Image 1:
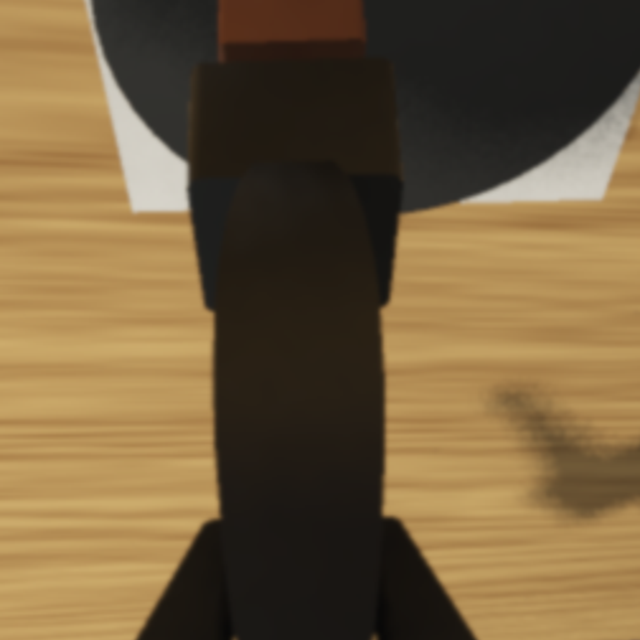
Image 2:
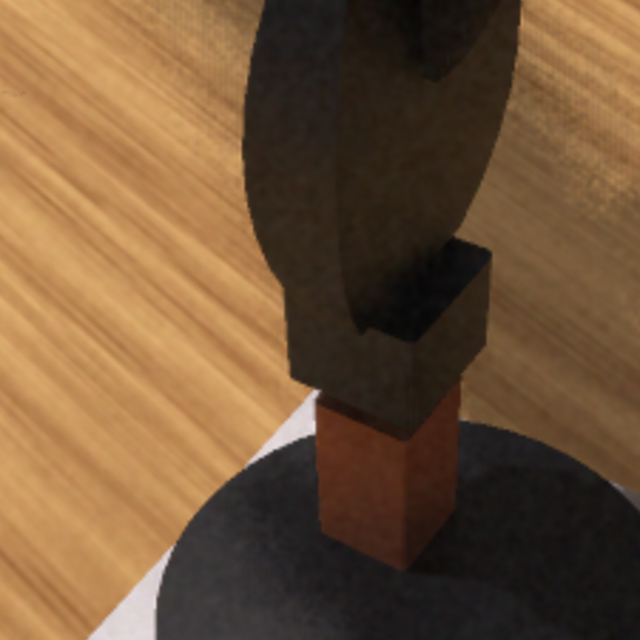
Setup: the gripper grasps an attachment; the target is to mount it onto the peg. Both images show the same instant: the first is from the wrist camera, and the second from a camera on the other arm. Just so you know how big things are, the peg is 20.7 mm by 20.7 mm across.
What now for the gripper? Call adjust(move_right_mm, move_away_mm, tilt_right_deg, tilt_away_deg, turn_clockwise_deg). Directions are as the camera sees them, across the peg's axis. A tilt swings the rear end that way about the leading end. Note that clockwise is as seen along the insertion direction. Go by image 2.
adjust(0.0, 0.0, 0, 0, 0)
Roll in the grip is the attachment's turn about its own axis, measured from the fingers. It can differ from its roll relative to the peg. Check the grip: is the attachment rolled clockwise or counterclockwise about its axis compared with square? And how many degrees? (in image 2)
0 degrees
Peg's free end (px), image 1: (292, 99)
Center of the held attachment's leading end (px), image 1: (293, 136)
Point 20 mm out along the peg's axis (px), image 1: (294, 202)
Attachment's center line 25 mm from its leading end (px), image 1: (296, 273)
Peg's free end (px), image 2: (387, 388)
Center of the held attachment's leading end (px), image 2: (387, 359)
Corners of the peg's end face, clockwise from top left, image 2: (370, 336), (464, 374), (406, 443), (311, 401)
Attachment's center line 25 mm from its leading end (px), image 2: (387, 252)
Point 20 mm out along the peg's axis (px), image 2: (387, 308)
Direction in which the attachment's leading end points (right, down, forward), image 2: [0.09, 0.63, 0.77]
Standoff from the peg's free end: 7.5 mm
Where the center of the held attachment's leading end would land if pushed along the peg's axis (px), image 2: (387, 388)
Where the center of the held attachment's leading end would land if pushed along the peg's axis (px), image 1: (292, 99)
